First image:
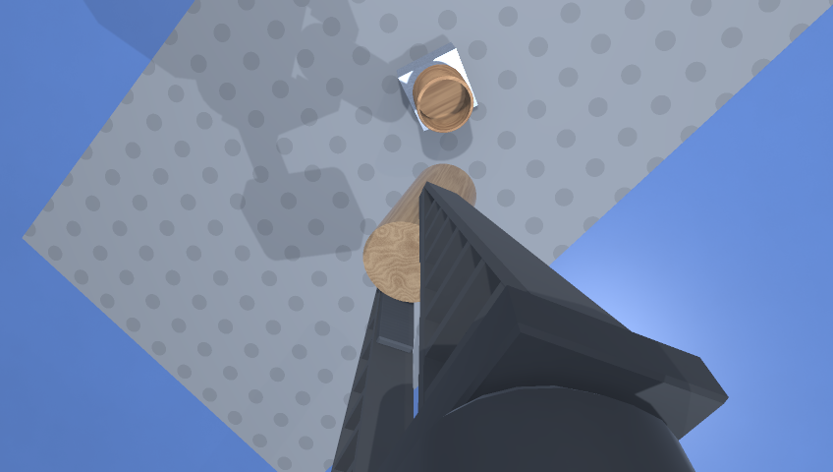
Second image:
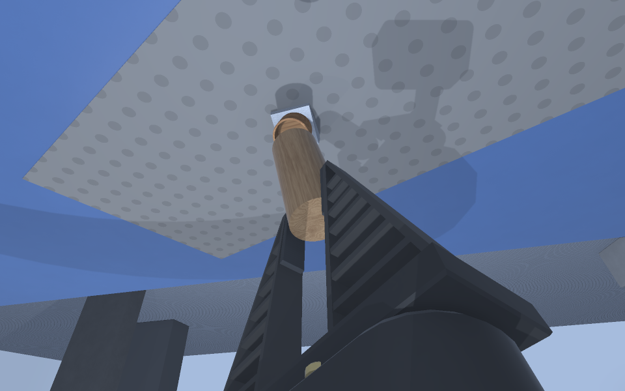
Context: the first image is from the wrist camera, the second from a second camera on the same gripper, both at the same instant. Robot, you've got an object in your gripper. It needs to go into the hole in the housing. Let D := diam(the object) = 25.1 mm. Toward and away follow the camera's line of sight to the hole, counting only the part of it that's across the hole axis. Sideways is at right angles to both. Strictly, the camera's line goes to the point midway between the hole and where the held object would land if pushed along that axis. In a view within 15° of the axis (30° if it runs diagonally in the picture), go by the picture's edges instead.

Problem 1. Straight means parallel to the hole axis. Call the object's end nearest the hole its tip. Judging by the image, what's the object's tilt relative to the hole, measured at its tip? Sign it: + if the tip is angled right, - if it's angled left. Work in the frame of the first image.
15°

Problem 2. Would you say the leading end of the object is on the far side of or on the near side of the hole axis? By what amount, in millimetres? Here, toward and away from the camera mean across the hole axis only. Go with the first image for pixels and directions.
Far side, 8.6 mm

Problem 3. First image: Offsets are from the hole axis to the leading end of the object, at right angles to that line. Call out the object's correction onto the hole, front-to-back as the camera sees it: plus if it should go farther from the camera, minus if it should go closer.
-8.6 mm

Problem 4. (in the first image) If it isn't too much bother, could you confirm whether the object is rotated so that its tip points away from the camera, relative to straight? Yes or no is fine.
Yes

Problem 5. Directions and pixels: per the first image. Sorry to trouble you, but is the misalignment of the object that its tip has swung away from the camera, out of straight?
Yes

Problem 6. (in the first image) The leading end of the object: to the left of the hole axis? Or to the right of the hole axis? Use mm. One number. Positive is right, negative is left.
-14.0

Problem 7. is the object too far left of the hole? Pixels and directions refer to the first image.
yes

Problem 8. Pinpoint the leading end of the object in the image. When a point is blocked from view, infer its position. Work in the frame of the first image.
(444, 195)

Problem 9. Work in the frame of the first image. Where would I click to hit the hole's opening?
(445, 105)

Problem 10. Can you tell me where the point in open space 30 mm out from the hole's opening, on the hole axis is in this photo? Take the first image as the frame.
(456, 129)

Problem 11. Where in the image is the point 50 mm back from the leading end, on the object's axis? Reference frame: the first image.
(412, 251)

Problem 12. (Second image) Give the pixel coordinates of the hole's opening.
(291, 136)

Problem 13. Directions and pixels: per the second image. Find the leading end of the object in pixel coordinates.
(294, 148)

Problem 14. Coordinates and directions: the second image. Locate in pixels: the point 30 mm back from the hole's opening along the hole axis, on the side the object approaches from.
(284, 148)

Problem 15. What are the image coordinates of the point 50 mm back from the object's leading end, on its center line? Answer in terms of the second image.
(314, 208)

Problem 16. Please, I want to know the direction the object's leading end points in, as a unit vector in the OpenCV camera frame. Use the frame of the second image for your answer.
[-0.22, -0.63, 0.74]

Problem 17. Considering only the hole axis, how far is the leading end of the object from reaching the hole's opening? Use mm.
63.4 mm

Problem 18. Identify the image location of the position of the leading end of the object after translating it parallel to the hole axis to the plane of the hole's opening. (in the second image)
(306, 122)

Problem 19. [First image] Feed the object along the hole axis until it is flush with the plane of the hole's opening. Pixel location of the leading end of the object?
(425, 131)

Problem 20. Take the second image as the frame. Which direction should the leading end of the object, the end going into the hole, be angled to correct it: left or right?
right
